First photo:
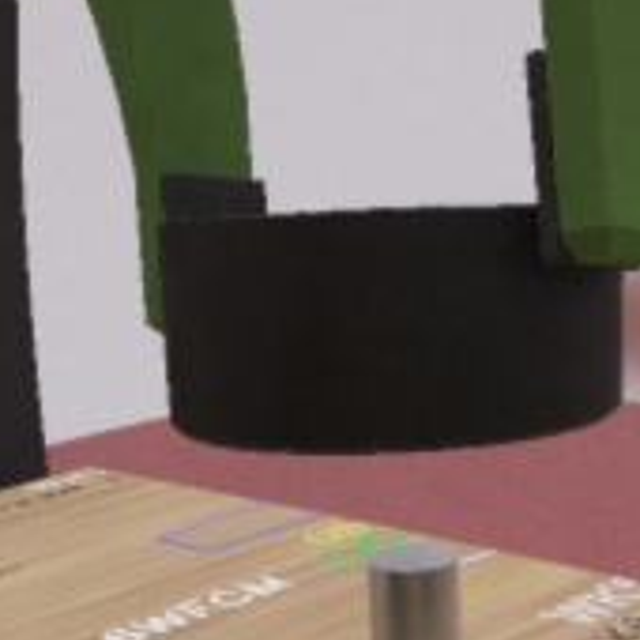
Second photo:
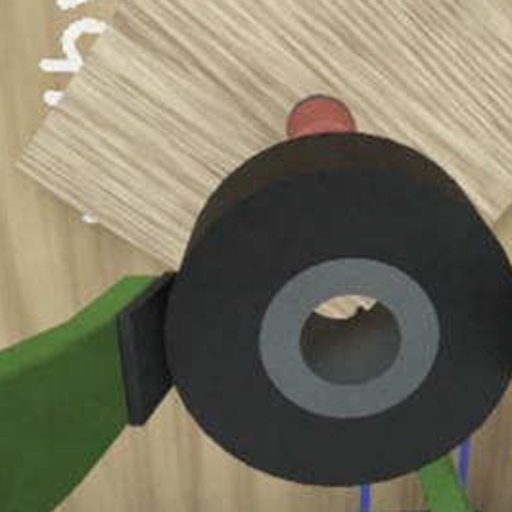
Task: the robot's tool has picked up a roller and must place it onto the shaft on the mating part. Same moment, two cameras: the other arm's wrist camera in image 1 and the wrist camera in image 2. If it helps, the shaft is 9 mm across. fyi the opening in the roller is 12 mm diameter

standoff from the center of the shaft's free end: 15 mm
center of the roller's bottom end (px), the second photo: (341, 279)
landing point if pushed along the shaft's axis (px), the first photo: (402, 558)
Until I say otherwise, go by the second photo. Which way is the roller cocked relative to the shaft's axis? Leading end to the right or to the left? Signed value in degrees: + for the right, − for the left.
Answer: 0
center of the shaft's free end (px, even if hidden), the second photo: (339, 237)
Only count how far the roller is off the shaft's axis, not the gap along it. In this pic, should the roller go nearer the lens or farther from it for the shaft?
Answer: Nearer
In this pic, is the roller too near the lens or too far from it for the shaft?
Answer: Too far
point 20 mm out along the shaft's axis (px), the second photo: (348, 289)
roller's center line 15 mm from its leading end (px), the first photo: (391, 247)
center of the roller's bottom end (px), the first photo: (396, 408)
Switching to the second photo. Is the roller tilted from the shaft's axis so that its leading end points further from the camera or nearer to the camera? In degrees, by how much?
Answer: 0°
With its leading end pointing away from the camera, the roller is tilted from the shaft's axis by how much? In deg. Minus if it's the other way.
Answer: 0
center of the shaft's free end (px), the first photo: (412, 556)
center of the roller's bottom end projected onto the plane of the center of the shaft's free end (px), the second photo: (336, 243)
